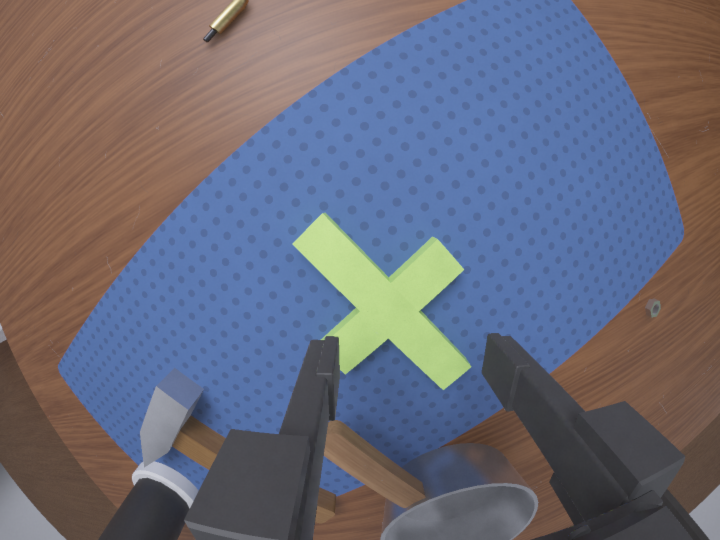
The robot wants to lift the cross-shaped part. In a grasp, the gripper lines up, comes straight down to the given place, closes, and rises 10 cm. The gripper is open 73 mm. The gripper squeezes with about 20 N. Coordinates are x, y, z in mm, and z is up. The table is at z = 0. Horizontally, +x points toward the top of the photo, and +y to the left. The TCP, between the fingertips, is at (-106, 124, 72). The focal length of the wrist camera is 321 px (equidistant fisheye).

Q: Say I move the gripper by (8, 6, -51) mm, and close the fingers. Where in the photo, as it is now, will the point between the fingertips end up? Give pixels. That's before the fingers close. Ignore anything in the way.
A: (393, 307)

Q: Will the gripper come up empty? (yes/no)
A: yes
